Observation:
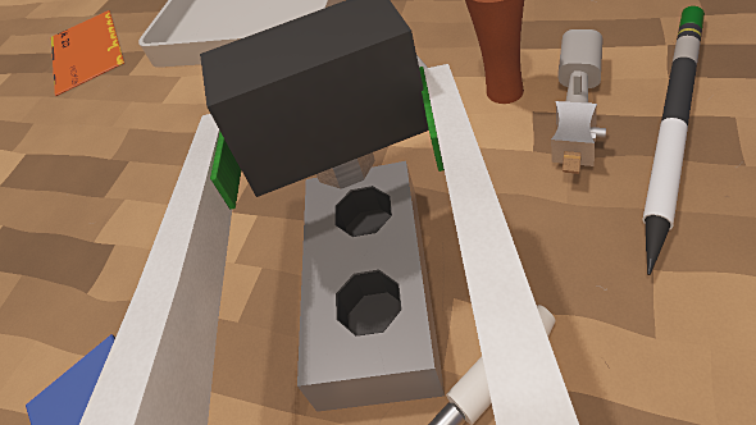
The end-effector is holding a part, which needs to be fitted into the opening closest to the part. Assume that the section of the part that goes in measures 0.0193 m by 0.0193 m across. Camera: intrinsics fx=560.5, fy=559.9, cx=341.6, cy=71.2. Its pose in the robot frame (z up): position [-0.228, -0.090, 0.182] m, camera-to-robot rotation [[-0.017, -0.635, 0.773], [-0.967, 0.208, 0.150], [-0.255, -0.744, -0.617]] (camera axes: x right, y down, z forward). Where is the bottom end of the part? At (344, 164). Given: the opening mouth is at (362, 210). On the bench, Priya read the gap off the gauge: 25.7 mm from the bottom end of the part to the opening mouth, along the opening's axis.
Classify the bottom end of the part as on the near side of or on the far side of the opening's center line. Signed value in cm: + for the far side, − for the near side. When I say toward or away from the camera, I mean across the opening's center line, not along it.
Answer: -0.01

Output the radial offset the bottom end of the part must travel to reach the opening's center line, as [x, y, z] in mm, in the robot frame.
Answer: [0.1, 0.0, 0.0]

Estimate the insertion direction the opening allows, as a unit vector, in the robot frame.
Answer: [0.00, 0.00, -1.00]

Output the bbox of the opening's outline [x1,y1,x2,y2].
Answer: [336, 187, 390, 235]

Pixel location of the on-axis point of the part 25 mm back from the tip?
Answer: (325, 111)

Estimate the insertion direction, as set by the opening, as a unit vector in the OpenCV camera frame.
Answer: [0.26, 0.74, 0.62]

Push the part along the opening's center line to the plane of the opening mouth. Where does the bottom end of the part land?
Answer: (362, 210)

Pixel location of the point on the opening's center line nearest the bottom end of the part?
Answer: (344, 164)
